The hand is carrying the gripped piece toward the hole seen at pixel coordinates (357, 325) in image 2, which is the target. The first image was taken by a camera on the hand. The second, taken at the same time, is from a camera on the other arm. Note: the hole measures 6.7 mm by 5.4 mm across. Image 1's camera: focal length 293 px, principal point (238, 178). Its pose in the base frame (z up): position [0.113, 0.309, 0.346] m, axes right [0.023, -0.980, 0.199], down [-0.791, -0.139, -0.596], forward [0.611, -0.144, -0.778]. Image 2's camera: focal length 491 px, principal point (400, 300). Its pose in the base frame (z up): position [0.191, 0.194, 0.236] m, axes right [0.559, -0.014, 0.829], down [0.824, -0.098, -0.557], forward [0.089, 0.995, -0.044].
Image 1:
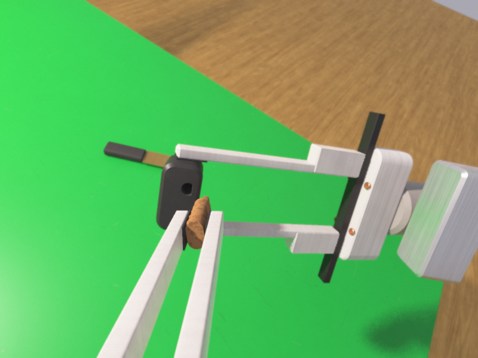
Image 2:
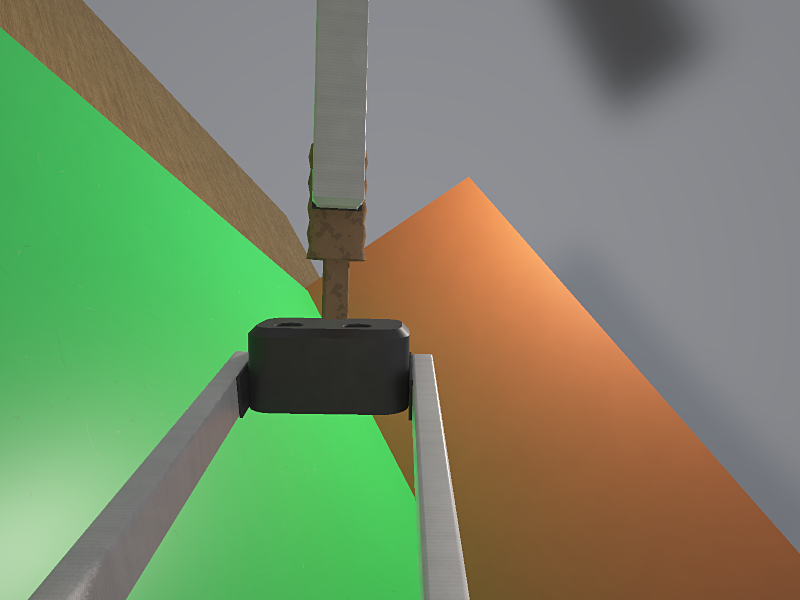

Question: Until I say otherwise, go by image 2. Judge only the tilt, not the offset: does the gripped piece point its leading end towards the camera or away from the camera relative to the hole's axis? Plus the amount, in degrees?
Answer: 6° towards
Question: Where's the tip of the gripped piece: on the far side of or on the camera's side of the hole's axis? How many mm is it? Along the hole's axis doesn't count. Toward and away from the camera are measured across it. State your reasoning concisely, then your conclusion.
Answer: Image 2: leading end at (335, 319), hole at (357, 325)
Image 1: leading end at (206, 201), hole at (187, 189)
Let g be the gap along the axis, d the offset away from image 2's camera, and s the offset to the right in image 2
s ≈ -5.1 mm
In image 2 it looks 1.5 mm out along the axis: 0.99 g + 0.16 d = 1.5
In image 1 it looks 10.4 mm across the axis (right is positive): -0.99 d - 0.14 s = 10.4
Solving: g = 3.1 mm, d = -9.8 mm
Answer: 9.8 mm to the camera's side
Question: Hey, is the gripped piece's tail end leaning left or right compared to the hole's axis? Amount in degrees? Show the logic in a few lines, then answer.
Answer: Leading end at (335, 319)
20 mm back along its center line: (337, 228)
If it were straight, that would be at (335, 227)
The difference has a component of 1.7 px right
At about 4.6 px/mm, that's 1.7 / 4.6 = 0.4 mm
Its tail end leans asin(0.4 / 20) = 1° that way, so its leading end points left
Answer: 1° right
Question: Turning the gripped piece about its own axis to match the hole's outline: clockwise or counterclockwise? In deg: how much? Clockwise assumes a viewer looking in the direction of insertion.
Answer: 17° clockwise
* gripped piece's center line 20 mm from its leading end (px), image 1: (201, 217)
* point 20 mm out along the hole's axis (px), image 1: (185, 204)
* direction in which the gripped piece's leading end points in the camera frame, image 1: [0.01, -0.28, 0.96]
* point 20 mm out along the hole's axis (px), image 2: (357, 243)
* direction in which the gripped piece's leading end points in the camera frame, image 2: [-0.02, 1.00, -0.01]
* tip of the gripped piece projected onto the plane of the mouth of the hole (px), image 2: (335, 332)
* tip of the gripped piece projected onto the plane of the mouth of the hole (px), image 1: (206, 199)
